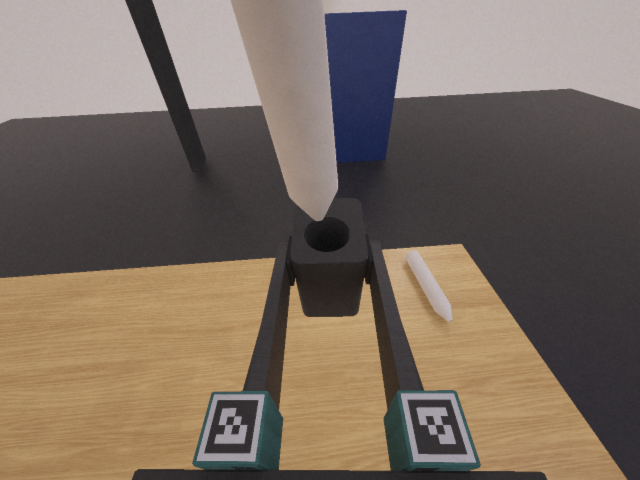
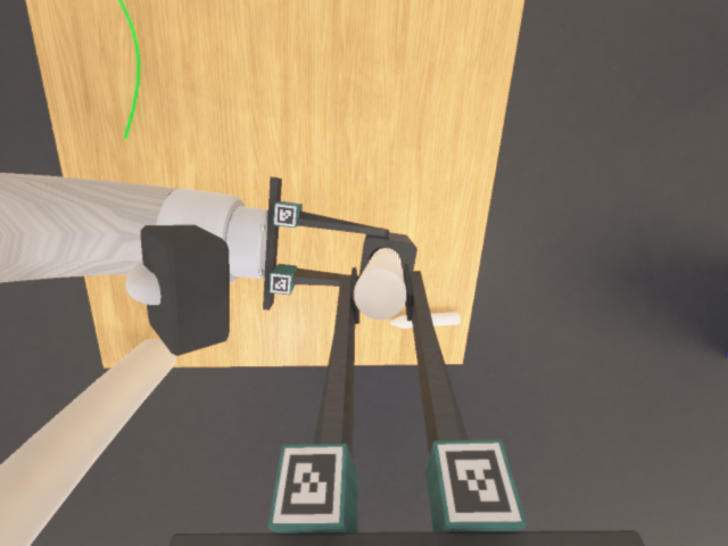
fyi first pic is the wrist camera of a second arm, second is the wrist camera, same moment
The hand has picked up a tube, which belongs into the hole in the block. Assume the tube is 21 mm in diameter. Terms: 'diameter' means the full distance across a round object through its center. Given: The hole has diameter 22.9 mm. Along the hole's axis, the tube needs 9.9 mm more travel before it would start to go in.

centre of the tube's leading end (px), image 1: (318, 216)
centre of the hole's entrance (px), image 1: (327, 233)
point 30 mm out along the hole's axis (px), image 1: (325, 185)
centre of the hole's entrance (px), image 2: (382, 261)
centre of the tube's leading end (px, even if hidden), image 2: (386, 259)
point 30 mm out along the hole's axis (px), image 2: (383, 270)
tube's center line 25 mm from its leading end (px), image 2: (385, 264)
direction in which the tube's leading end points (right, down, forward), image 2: [0.10, -0.17, 0.98]
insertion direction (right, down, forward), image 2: [0.04, -0.25, 0.97]
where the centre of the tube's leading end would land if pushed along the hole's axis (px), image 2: (385, 257)
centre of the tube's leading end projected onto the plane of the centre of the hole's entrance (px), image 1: (319, 230)
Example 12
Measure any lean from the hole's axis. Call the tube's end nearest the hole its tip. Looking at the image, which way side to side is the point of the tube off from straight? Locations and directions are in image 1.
Right
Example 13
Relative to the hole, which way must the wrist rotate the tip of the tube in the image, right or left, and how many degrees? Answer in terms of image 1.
Left, 4.3 degrees
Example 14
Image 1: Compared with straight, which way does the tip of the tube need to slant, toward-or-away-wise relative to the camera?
Toward the camera
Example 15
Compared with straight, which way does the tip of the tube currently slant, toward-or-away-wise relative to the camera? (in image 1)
Away from the camera
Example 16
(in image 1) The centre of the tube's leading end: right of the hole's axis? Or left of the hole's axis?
left
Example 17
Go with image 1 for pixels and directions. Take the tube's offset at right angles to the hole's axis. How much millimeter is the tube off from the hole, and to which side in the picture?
4 mm to the left
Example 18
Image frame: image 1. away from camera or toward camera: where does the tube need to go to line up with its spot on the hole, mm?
toward camera, 2 mm
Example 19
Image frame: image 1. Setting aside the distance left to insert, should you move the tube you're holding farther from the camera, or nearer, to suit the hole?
Nearer
